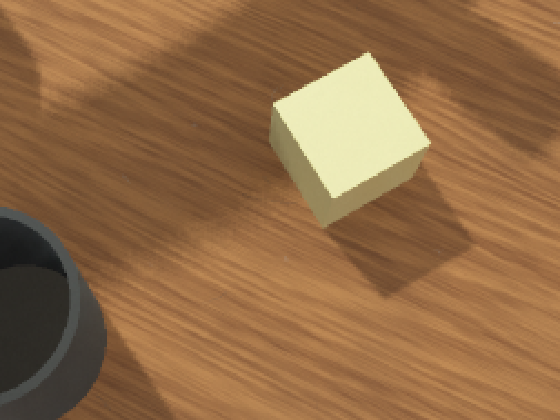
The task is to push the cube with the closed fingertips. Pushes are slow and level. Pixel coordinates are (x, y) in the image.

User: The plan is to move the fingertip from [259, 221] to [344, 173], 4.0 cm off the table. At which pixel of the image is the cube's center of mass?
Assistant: [345, 142]

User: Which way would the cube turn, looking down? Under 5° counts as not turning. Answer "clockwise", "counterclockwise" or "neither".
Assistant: counterclockwise
